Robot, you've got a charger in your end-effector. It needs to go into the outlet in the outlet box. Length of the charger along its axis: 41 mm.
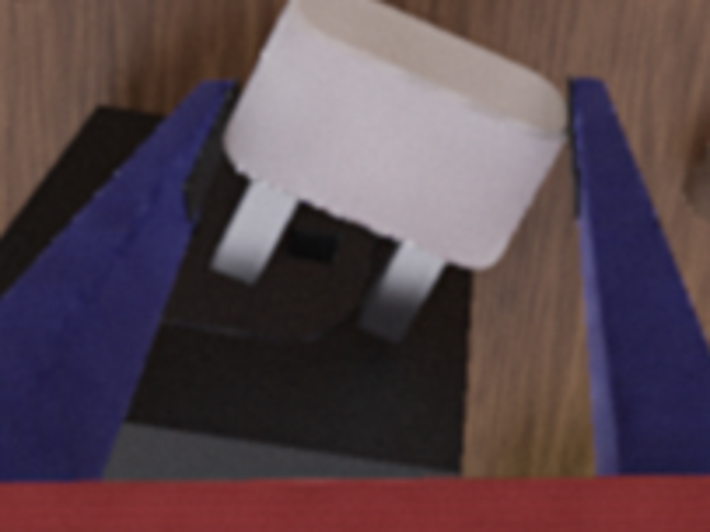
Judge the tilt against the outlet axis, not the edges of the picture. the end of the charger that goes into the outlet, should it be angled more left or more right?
right

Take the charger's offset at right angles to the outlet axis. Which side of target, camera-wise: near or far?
Near.

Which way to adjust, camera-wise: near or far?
Far.

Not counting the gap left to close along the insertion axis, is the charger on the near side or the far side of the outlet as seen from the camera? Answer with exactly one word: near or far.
near

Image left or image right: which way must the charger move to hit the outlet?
Image left

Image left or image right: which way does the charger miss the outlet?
Image right
